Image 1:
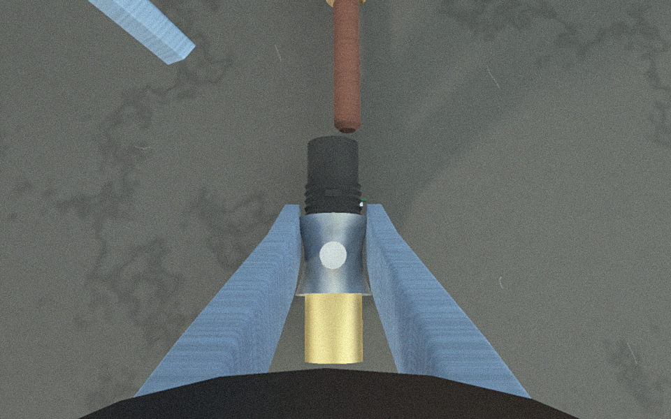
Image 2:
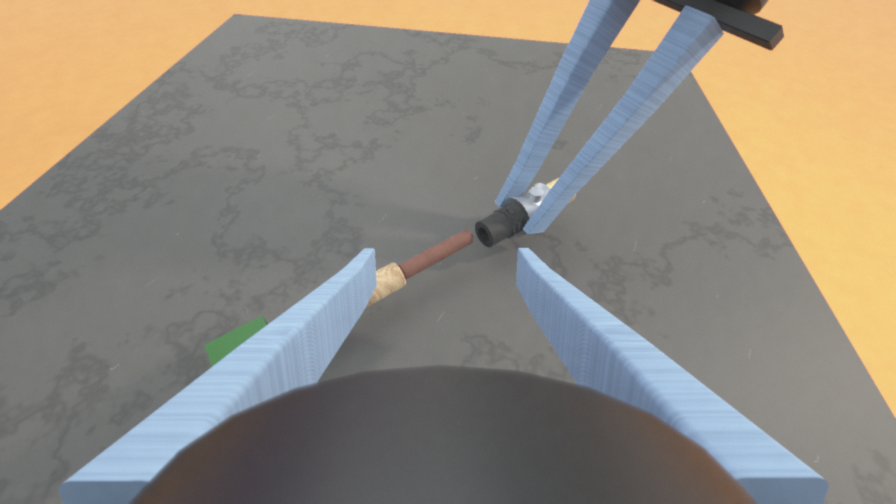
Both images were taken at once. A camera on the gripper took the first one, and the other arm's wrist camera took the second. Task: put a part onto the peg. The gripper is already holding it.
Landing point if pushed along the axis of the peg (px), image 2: [476, 238]
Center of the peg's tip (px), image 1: [347, 130]
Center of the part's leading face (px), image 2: [483, 234]
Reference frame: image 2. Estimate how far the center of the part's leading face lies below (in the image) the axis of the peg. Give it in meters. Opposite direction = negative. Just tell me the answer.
0.0032
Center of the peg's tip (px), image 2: [470, 235]
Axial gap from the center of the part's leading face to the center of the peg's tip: 0.0055 m
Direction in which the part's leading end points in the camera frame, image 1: [0.00, -0.98, 0.21]
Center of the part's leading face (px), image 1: [332, 144]
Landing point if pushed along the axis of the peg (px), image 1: [332, 128]
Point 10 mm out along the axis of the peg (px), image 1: [347, 159]
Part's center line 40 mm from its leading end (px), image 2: [533, 207]
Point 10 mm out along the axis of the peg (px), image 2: [483, 228]
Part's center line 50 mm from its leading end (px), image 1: [333, 300]
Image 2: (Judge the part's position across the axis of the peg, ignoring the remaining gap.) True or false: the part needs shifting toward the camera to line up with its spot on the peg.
False
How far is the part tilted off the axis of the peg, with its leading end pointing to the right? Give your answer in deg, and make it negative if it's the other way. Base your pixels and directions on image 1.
0
